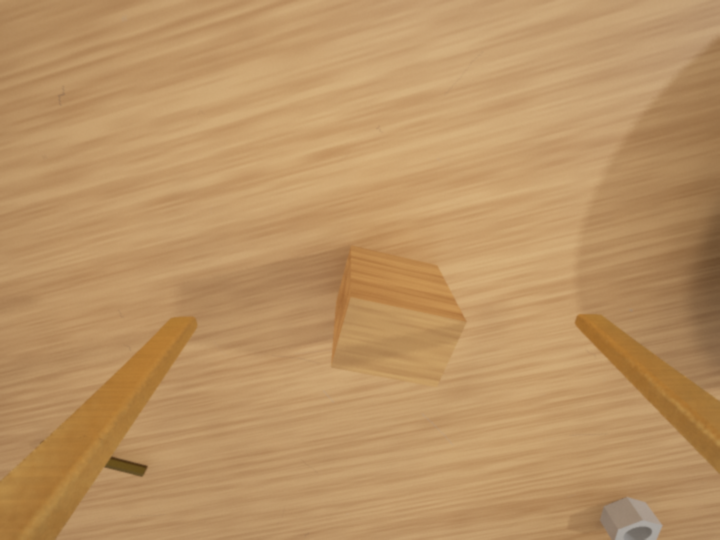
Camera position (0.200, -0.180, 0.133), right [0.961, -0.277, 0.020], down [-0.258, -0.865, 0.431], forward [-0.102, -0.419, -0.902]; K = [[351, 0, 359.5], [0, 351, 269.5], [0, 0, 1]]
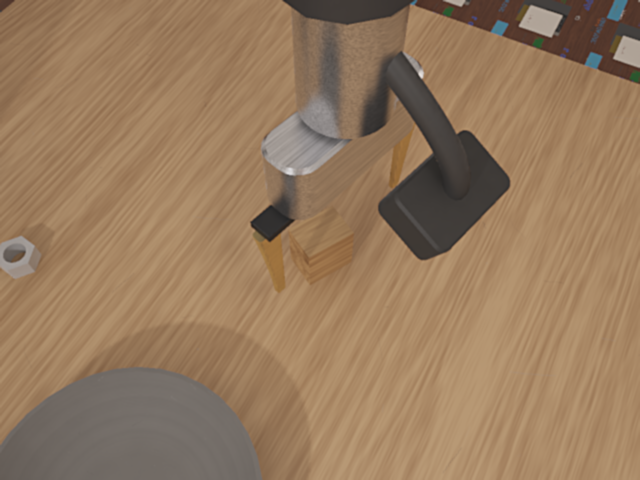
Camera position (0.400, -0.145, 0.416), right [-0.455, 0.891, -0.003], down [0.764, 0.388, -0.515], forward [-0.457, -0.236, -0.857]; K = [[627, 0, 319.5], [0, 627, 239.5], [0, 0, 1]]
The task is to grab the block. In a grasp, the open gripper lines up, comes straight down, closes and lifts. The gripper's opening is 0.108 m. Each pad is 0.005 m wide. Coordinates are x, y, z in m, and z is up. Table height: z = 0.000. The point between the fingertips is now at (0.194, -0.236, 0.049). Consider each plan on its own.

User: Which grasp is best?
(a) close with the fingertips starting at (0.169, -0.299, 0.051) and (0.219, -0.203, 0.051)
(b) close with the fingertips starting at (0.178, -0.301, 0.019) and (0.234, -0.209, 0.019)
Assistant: (b)

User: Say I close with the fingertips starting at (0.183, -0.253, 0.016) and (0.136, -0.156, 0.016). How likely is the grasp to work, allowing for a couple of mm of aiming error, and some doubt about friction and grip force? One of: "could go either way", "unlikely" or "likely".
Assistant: unlikely

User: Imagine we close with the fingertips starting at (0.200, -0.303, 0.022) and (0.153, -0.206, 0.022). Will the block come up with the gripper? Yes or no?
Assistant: No

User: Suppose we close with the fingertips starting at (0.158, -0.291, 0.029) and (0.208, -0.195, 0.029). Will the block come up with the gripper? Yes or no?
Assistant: Yes

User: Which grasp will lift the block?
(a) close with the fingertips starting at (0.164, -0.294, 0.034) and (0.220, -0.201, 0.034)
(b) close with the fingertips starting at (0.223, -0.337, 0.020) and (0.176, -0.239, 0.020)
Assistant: (a)

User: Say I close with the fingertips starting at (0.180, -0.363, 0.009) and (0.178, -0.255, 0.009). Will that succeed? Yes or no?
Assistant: No

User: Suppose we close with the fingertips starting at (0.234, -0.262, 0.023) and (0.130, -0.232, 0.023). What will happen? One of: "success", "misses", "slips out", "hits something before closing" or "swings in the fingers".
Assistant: success

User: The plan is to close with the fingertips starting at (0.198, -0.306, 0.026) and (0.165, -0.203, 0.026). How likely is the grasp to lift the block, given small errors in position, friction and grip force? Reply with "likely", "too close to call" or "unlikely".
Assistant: unlikely

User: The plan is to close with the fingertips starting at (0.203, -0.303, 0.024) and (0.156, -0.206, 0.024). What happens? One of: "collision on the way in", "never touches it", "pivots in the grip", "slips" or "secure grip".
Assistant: slips

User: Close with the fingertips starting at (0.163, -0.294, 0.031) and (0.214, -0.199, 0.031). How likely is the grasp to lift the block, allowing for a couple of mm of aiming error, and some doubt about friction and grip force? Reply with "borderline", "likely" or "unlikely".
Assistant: likely

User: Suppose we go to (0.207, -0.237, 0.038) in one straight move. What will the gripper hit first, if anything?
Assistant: Nothing

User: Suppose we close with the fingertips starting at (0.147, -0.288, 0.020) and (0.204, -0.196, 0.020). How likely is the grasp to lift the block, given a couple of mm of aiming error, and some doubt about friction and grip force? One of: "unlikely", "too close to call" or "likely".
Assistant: too close to call
